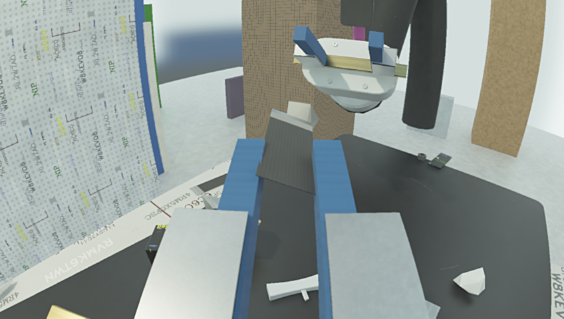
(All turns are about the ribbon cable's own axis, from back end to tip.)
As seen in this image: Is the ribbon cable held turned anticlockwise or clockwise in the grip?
clockwise
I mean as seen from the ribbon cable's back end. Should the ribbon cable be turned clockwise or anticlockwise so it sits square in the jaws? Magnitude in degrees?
anticlockwise, 20°
